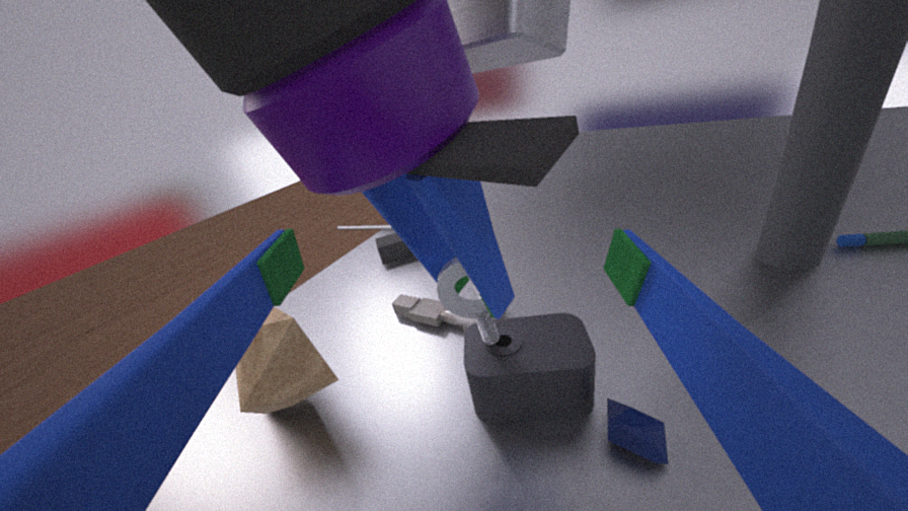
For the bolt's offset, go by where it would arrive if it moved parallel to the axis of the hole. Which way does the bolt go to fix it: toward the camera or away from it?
Toward the camera, 2 mm.
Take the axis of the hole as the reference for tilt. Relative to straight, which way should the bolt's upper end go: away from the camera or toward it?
Its upper end should go away from the camera.
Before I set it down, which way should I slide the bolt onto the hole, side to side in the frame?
Right
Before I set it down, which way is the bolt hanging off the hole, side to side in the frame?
Left
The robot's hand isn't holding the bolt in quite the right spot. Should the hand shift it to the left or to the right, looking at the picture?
It should shift it to the right.
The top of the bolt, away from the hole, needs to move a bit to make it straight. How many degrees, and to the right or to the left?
7° to the right
